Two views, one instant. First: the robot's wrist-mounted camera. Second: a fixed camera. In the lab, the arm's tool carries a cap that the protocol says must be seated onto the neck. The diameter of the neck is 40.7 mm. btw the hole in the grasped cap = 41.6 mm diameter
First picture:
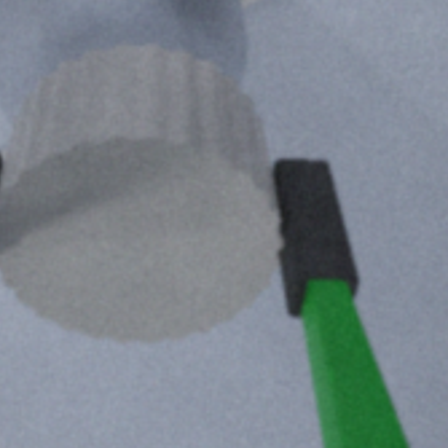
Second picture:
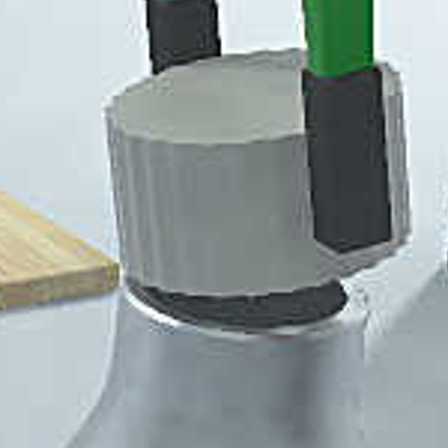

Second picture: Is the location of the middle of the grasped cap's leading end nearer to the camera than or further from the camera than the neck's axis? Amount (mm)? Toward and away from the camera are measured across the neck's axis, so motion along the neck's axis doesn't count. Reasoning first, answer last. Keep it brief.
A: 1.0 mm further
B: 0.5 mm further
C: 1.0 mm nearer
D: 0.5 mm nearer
The second picture: leading end at (264, 243), neck at (245, 288)
The first picture: leading end at (138, 153), neck at (133, 145)
Let g be the gap along the axis, d the offset away from the second picture's camera, and s the offset to the right in the second picture
s ≈ 2.2 mm
In the second picture it looks 7.4 mm out along the axis: 0.93 g + 0.36 d = 7.4
In the first picture it looks 0.6 mm across the axis (right is positive): -0.78 d + 0.62 s = 0.6
Solving: g = 7.6 mm, d = 1.0 mm
Final answer: A
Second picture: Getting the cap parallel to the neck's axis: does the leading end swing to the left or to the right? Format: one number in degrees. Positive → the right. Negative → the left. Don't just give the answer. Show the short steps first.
Leading end at (264, 243)
20 mm back along its center line: (254, 125)
If it were straight, that would be at (279, 125)
The difference has a component of 25.1 px to the left
At about 6.3 px/mm, that's 25.1 / 6.3 = 4.0 mm
Its tail end leans asin(4.0 / 20) = 12° that way, so its leading end points to the right
Final answer: -12
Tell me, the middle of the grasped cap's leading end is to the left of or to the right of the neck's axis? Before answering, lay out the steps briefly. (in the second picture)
Leading end at (264, 243), neck at (245, 288)
Gap along the axis ≈ 7.6 mm
Pushed straight on, it lands at (258, 287)
Its miss has a component of 13.6 px to the right
Scale that way ≈ 6.16 px/mm
Offset = 13.6 / 6.16 = 2.2 mm
Final answer: right
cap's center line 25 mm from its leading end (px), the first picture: (135, 251)
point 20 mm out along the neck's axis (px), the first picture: (143, 201)
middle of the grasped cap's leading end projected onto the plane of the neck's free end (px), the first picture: (134, 134)
